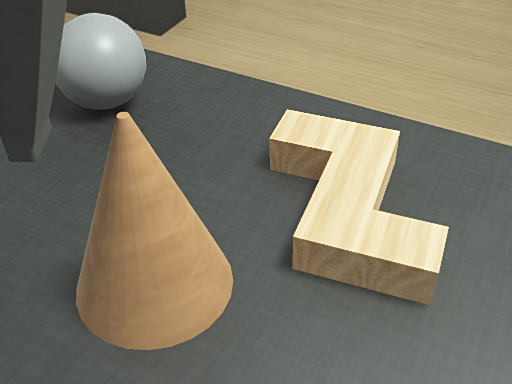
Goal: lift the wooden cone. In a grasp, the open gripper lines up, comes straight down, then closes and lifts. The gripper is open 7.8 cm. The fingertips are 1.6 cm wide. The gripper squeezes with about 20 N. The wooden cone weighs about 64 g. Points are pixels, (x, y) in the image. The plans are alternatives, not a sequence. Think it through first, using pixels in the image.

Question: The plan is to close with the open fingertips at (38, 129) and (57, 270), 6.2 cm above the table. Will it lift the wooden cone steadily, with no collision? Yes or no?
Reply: Way in: clear.
Between the pads: nothing. They close 1.2 cm to the side of it.
Answer: No

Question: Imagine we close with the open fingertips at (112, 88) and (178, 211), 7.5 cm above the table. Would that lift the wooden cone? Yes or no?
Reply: Way in: clear.
The fingers overlap it by 1.2 cm from their tips.
Width at the pads: 1.2 cm
Once gripped, the pads press on it about 20° from head-on.
Weight: about 64 g
Center of mass: (148, 246), 0.1 cm horizontally from the middle of where it's gripped
The pads can hold that.
Answer: Yes

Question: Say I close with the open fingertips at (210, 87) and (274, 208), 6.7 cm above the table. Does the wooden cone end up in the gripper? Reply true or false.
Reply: Way in: clear.
Between the pads: nothing. They close 2.3 cm to the side of it.
Answer: false
